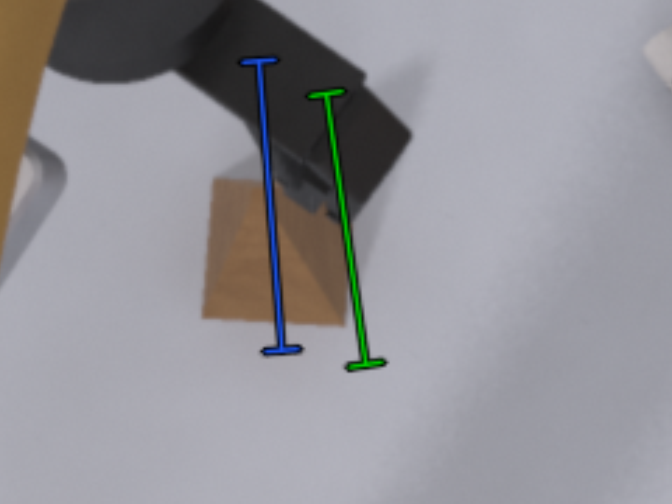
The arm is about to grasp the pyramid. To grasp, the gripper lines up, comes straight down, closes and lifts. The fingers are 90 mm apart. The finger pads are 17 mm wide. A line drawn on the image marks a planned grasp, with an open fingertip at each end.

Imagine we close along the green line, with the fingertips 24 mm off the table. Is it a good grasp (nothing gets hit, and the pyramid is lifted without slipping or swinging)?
No.
